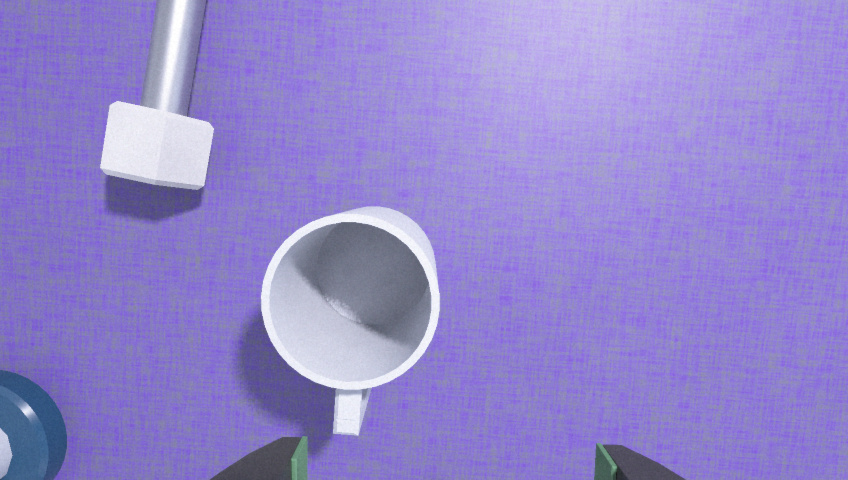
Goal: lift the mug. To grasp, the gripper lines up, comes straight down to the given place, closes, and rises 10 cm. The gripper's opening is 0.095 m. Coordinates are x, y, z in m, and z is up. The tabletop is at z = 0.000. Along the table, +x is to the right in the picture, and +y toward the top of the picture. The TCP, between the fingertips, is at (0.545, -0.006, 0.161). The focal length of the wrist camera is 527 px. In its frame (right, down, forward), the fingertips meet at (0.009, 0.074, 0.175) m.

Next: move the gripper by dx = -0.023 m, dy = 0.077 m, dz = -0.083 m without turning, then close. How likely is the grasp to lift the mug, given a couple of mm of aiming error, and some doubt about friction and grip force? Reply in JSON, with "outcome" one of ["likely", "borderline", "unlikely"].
{"outcome": "unlikely"}
